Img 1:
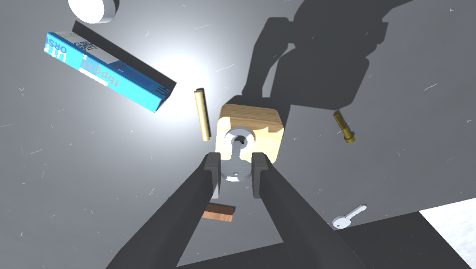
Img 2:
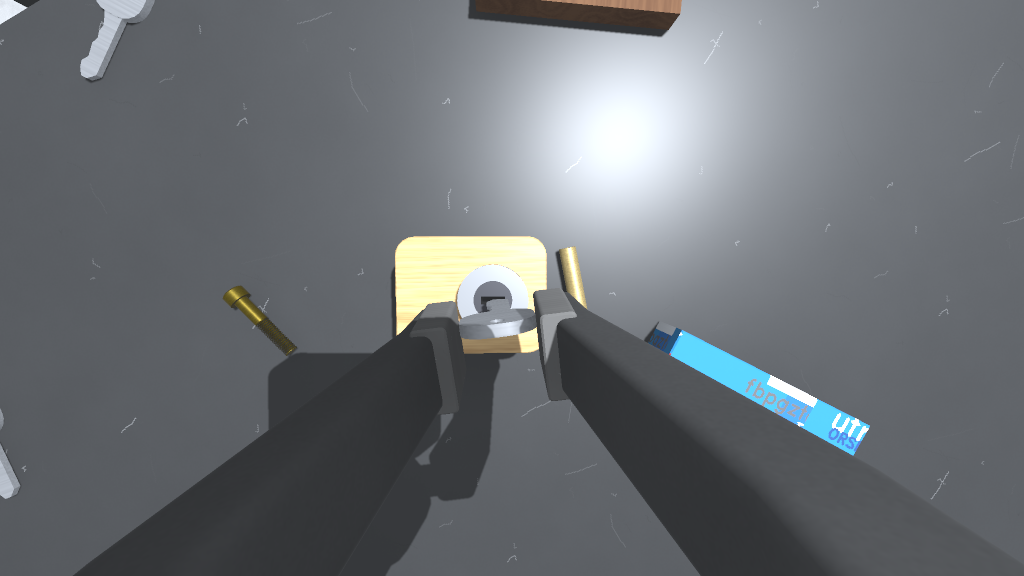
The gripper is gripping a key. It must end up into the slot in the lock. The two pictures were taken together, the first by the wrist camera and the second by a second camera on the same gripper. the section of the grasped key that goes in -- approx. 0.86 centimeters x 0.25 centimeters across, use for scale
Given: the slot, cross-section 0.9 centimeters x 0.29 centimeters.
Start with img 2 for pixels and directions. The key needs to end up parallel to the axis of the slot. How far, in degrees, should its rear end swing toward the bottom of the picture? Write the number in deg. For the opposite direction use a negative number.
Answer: -2
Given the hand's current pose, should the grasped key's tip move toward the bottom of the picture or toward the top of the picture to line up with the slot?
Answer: Up
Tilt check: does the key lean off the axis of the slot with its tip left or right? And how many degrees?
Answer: 1° left
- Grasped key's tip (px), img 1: (237,142)
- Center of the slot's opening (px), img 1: (239,142)
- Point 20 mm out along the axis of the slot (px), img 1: (239,155)
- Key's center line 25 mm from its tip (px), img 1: (236,158)
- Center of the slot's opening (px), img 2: (492,300)
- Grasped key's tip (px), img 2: (496,302)
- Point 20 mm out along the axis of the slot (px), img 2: (491,306)
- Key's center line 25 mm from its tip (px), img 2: (497,313)
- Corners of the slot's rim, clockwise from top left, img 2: (480,296), (504,296), (504,304), (480,304)
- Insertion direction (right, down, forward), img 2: [-0.02, -0.07, 1.00]
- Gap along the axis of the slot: 1.1 mm
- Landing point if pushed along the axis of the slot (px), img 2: (496,302)
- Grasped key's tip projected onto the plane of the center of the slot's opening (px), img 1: (237,141)
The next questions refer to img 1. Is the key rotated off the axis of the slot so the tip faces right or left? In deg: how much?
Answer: 1° right
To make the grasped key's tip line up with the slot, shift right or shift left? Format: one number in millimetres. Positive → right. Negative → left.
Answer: 1.3
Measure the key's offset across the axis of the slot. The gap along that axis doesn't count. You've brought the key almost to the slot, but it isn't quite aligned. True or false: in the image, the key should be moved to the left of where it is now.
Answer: False
